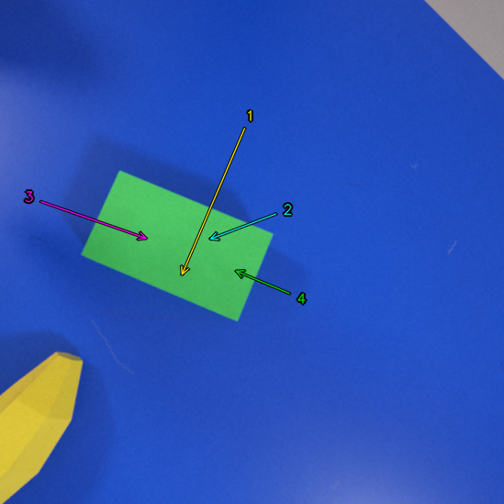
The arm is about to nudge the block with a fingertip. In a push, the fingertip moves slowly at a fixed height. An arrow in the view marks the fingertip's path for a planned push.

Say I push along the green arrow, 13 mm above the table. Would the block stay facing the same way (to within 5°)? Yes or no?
Yes
